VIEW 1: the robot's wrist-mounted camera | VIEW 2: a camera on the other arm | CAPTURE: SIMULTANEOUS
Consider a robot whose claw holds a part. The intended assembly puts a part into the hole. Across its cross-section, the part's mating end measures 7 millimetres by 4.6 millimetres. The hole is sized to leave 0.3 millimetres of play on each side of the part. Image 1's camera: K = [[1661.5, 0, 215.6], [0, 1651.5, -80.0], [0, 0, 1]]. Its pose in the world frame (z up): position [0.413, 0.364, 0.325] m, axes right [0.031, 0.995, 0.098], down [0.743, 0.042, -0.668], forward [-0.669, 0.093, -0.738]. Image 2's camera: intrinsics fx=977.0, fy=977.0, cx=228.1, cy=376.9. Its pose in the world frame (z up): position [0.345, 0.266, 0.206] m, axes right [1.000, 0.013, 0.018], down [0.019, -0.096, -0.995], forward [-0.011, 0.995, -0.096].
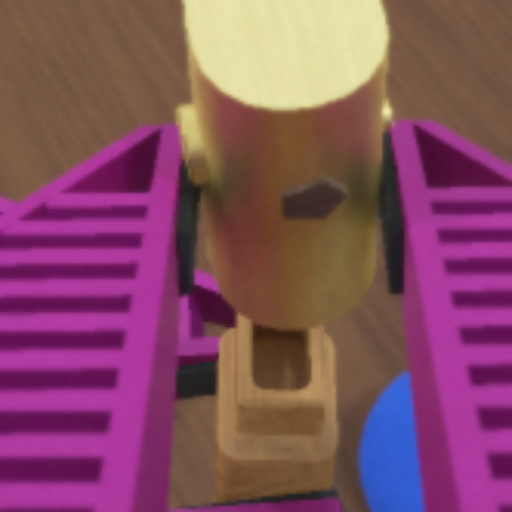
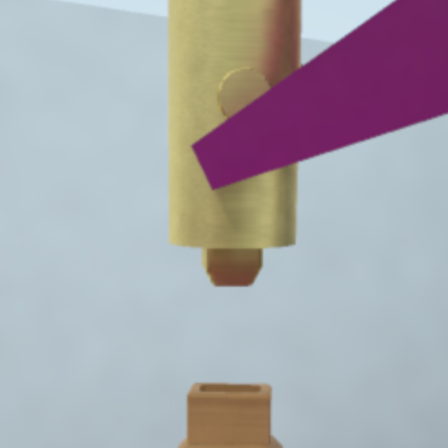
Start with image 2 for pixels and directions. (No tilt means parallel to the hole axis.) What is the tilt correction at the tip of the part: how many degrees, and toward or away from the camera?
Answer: 3.6° toward the camera
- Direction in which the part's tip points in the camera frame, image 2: [-0.01, 0.97, 0.24]
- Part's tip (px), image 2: [231, 284]
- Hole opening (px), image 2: [230, 388]
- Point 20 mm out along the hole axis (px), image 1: [293, 229]
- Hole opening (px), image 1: [281, 350]
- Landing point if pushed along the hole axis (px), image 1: [283, 350]
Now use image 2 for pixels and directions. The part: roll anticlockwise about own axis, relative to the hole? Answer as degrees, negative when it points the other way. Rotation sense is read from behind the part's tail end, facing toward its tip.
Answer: 12.4
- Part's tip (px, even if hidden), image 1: [290, 276]
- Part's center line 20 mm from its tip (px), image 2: [233, 112]
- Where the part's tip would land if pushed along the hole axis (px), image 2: [230, 388]
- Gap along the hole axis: 12.7 mm
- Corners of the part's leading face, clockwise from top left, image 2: [210, 282], [248, 282], [253, 286], [214, 286]
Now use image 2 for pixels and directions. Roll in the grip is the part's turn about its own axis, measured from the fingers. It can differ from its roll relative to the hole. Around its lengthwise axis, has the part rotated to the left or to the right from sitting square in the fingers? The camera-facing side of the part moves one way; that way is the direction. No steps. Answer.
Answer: Right
